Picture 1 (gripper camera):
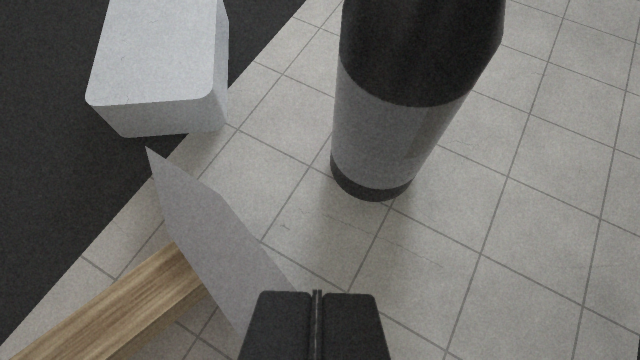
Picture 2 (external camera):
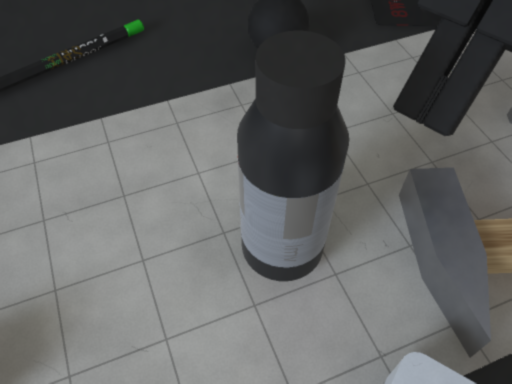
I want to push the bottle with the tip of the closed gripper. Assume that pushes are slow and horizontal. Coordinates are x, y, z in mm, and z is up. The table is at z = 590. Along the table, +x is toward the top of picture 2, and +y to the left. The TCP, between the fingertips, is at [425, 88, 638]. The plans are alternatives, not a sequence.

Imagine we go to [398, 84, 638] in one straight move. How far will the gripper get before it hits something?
All the way

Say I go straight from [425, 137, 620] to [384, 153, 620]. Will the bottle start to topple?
No

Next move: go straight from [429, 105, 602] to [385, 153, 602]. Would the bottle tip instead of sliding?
No
